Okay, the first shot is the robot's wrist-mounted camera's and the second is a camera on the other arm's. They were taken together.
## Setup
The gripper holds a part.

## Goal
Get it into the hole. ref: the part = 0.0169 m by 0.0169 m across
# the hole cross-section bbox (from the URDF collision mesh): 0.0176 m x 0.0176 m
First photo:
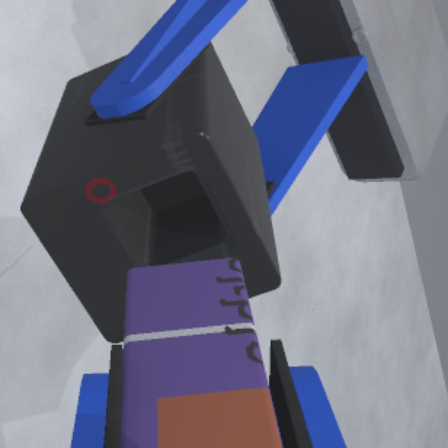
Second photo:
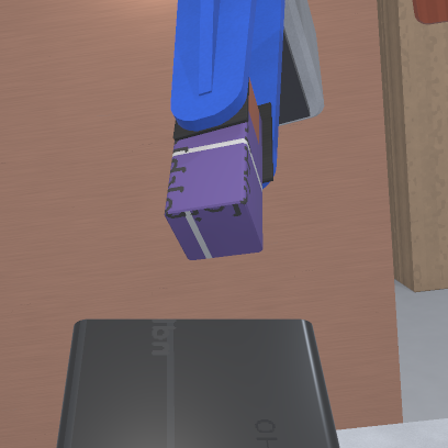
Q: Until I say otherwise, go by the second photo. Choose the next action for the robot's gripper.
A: Tilt the part's tail end 7° left and 6° away from the camera, pivoting on its tip. Twist it 19° counterclockwise, as seen from its tail end. Shift the part 3.0 mm left and 4.8 mm away from the camera. Then push it straight in.
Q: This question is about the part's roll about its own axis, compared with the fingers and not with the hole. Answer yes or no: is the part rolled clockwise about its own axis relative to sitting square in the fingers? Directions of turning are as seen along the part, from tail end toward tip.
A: No
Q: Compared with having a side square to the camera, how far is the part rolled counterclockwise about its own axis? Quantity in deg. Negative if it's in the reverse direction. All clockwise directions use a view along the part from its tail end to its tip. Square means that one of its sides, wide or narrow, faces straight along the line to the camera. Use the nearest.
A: -18
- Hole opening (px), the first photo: (170, 225)
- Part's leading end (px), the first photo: (188, 310)
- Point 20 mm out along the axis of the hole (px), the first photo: (166, 297)
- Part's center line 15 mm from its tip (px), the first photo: (194, 376)
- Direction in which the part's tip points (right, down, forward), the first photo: [-0.03, -0.30, 0.95]
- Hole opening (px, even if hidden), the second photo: (208, 366)
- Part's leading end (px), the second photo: (214, 233)
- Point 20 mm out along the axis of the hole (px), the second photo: (203, 279)
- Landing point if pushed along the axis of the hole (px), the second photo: (224, 350)
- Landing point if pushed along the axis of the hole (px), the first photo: (189, 206)
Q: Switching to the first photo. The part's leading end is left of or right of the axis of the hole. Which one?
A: Right
